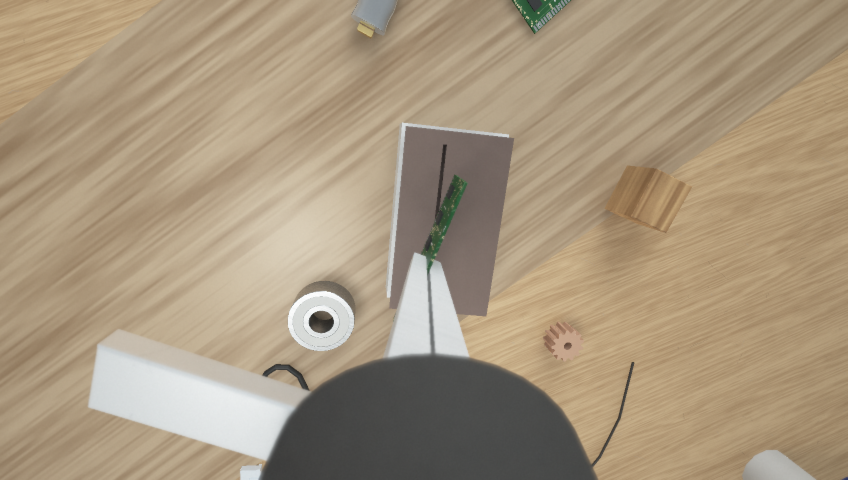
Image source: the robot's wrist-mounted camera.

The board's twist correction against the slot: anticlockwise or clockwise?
The twist correction is anticlockwise.
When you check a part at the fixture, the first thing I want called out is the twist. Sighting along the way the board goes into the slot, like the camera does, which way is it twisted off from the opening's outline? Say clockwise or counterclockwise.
clockwise
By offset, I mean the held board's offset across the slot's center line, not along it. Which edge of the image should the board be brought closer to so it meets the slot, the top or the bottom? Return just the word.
top
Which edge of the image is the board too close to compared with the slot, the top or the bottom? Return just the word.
bottom
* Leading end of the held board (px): (423, 249)
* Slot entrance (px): (435, 224)
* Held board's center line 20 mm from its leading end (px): (425, 260)
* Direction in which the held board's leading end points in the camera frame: [-0.04, -0.24, 0.97]
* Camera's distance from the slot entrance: 22.0 cm
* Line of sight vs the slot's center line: 12°
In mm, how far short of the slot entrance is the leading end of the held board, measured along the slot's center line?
Can't tell exactly when looking along the axis: about 2 to 25 mm. A side view would help.
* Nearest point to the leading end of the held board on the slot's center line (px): (437, 227)
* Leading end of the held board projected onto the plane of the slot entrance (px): (423, 245)
